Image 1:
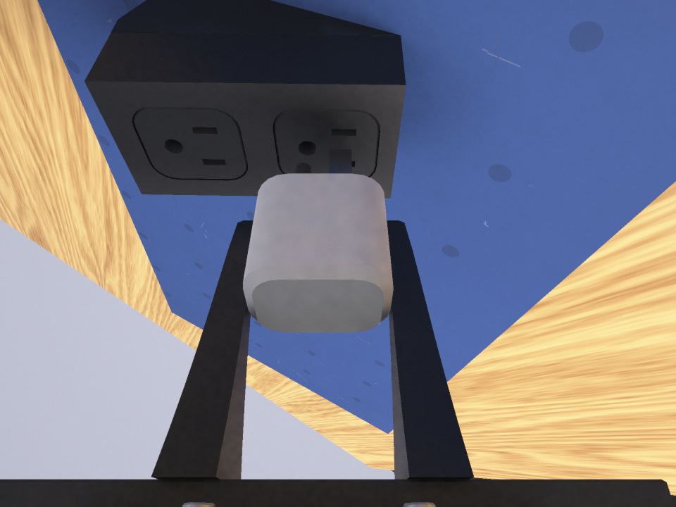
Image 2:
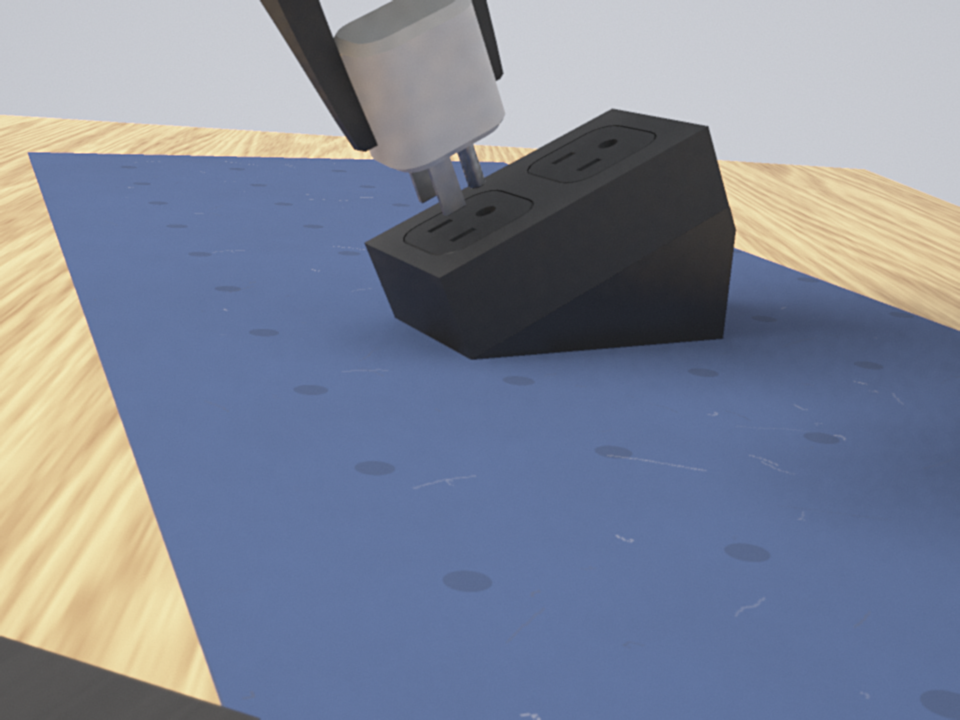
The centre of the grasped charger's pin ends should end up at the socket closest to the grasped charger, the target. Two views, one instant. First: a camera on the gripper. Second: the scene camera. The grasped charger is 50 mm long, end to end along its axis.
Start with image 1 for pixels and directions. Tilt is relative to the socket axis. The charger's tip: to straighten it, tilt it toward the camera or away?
Toward, by 6.2°.

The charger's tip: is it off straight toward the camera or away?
Away, by 6.2°.
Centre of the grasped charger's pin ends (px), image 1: (323, 168)

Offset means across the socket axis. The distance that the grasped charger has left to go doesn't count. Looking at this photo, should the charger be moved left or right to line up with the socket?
It should be moved right.

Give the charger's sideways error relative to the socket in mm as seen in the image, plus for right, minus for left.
-0.8 mm
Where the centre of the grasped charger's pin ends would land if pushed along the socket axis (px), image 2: (467, 218)
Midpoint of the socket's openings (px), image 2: (467, 221)
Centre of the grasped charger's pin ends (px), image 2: (458, 195)
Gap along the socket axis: 6.9 mm
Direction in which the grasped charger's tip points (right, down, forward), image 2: [0.28, 0.79, 0.54]
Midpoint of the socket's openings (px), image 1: (326, 148)
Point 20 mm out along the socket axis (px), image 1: (324, 197)
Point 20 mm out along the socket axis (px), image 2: (441, 152)

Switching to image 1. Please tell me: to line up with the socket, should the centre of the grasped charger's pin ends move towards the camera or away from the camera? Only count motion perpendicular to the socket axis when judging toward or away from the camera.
Towards

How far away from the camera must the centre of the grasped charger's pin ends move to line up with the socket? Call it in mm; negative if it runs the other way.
-1.6
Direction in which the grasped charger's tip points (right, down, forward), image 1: [0.00, -0.75, 0.66]
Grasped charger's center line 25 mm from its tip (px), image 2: (429, 109)
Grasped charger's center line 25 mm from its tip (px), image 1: (321, 228)
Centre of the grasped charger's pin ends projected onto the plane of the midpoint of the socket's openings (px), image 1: (324, 152)

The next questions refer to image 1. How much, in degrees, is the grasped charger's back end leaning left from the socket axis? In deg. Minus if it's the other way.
-0.8

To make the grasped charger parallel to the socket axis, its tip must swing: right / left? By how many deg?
0.8 degrees right

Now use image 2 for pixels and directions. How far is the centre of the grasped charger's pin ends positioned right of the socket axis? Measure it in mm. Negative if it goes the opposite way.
0.3

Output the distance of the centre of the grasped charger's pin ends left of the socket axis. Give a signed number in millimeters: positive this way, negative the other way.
-0.3
